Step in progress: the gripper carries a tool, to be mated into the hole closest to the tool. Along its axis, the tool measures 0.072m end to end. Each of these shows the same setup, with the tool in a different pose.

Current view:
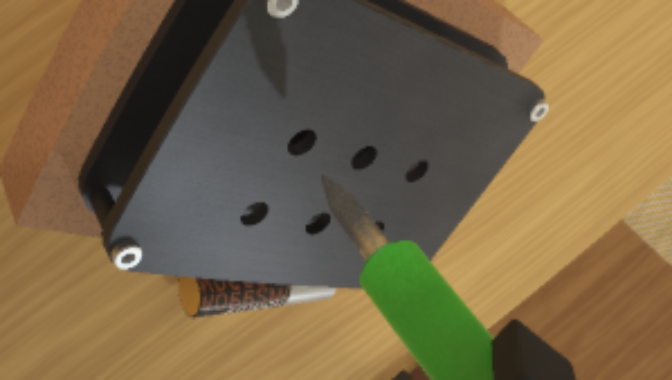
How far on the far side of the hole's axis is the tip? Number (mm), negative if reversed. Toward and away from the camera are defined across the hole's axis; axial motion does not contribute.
-1.8
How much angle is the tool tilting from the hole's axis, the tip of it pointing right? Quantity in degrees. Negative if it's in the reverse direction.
1
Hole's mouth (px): [302, 142]

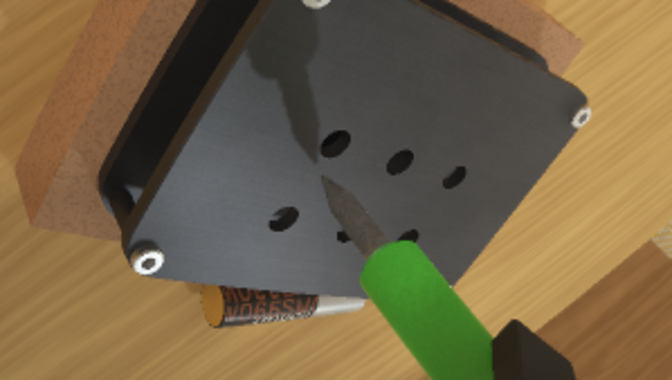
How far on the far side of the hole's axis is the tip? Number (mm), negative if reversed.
3.0
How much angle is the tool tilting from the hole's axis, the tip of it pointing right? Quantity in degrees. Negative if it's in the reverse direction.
0
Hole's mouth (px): [335, 144]

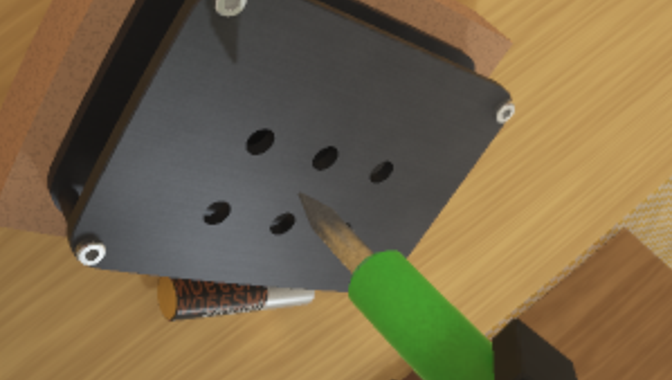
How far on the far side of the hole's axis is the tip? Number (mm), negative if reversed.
-1.1
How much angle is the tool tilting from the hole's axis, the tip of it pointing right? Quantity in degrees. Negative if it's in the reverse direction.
-4
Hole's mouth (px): [260, 142]
